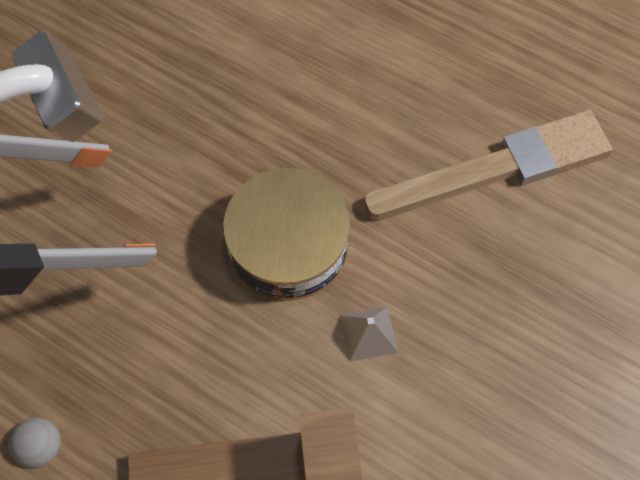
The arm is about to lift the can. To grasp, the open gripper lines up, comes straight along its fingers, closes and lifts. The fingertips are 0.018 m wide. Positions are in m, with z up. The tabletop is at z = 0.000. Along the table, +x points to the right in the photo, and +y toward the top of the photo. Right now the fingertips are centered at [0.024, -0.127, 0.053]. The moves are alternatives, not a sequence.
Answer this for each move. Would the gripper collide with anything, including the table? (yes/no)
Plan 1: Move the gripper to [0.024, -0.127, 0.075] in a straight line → no
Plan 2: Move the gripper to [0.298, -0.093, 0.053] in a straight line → no
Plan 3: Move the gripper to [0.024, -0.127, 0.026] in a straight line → no
